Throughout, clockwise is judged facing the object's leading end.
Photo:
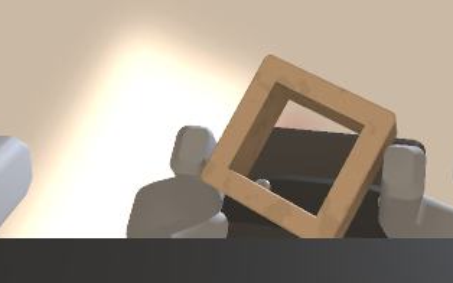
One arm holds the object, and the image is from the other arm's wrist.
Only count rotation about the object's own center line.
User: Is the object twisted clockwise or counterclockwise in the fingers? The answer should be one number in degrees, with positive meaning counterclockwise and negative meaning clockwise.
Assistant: -22
